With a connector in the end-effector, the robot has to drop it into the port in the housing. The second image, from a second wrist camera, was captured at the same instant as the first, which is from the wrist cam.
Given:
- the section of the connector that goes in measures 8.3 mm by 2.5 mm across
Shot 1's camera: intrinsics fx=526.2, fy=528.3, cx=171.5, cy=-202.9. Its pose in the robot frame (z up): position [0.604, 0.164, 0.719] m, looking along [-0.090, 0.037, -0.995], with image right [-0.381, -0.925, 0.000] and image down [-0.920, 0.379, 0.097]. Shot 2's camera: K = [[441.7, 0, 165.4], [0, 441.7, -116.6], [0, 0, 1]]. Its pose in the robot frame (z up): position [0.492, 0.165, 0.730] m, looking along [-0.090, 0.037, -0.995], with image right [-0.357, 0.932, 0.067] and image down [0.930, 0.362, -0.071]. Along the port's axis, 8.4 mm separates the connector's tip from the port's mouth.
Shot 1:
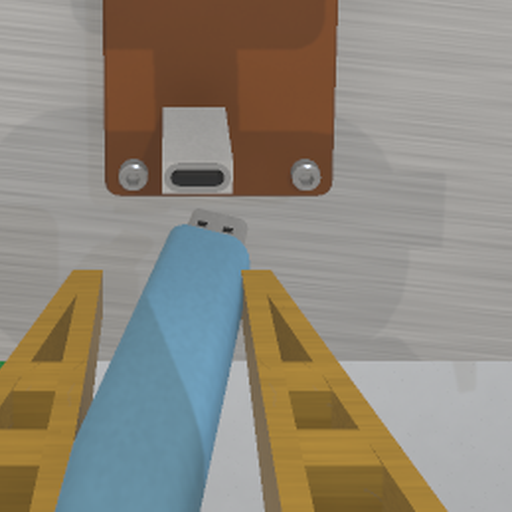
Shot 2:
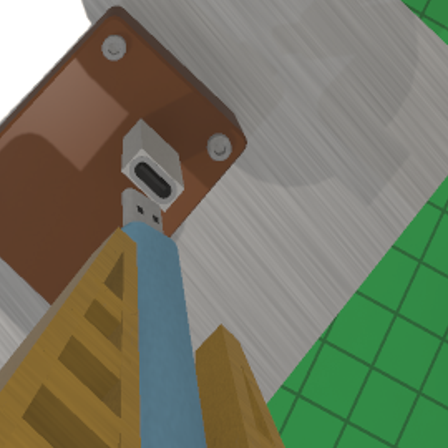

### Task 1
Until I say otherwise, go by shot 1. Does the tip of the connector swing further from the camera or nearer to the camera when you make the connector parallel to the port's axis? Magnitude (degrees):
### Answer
Nearer, 14°
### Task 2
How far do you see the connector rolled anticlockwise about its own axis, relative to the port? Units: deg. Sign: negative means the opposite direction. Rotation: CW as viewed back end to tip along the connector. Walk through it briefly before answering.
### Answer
Across its tip, its midline runs from (192, 215) to (247, 228)
Matched to the port, that would run from (192, 215) to (247, 228)
So it's rolled about 0°
Final answer: 0
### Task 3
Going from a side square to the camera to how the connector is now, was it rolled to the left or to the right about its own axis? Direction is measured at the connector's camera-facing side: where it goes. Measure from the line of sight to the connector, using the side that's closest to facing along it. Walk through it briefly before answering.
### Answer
Across its tip, its midline runs from (192, 215) to (247, 228)
Square to the camera, that would run from (194, 206) to (246, 237)
So it's rolled about 18° to the left
Final answer: Left
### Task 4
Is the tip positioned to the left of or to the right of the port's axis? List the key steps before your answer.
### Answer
Tip at (219, 221), port at (197, 177)
Gap along the axis ≈ 8.4 mm
Pushed straight in, it lands at (215, 174)
Its miss has a component of 17.7 px to the right
Scale that way ≈ 6.18 px/mm
Offset = 17.7 / 6.18 = 2.9 mm
Final answer: Right
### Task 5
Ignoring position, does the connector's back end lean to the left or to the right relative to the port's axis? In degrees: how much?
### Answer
Left, 16°
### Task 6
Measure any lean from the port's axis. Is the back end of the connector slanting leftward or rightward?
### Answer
It slants leftward.
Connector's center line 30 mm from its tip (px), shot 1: (150, 430)
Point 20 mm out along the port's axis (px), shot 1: (205, 309)
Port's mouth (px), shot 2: (153, 180)
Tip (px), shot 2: (141, 199)
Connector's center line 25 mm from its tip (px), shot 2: (157, 402)
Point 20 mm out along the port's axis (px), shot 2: (158, 261)
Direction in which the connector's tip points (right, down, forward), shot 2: [-0.13, -0.29, 0.95]
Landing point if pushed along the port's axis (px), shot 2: (140, 171)
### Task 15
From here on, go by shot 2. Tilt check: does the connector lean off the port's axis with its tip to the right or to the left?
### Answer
Left
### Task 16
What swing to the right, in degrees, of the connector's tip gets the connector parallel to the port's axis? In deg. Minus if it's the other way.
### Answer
3
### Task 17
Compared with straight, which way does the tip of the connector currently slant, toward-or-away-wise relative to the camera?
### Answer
Toward the camera
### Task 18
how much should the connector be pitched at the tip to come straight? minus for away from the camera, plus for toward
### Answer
-21°
